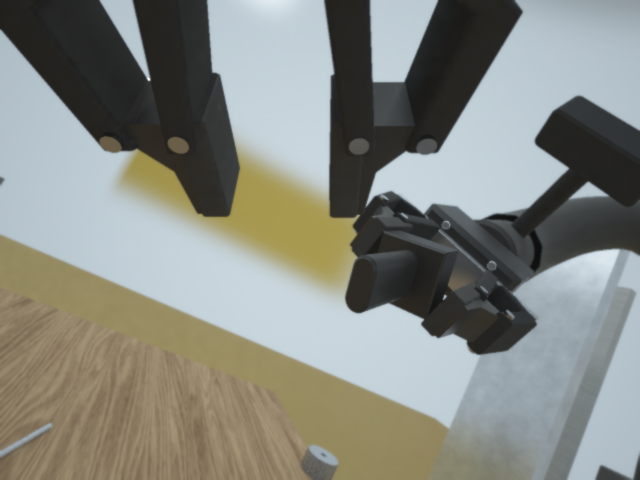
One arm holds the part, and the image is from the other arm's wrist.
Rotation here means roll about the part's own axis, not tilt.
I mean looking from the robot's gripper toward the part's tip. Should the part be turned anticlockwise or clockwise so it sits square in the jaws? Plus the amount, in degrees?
anticlockwise, 24°
